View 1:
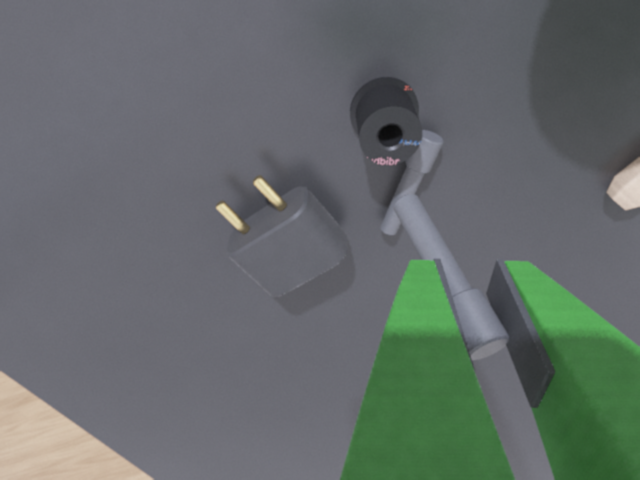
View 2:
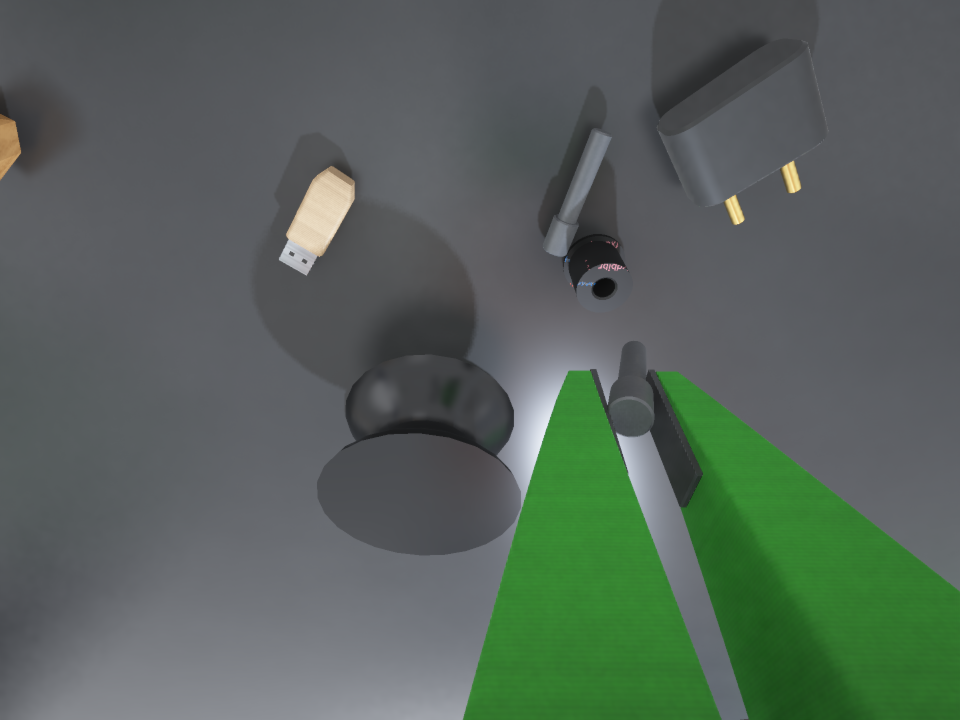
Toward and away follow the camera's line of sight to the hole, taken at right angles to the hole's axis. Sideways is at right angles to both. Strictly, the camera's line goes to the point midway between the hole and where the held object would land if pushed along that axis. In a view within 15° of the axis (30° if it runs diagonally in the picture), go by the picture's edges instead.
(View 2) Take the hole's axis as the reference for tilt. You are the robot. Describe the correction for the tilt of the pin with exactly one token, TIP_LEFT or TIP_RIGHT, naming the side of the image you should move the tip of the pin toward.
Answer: TIP_LEFT
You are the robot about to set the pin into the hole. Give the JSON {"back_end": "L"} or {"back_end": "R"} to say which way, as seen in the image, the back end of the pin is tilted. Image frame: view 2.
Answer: {"back_end": "L"}
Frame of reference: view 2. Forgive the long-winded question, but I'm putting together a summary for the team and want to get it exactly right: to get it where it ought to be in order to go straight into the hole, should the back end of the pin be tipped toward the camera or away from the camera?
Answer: Away
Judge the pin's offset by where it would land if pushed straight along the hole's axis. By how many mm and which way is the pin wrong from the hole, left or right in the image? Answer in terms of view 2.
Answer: 0.8 mm right
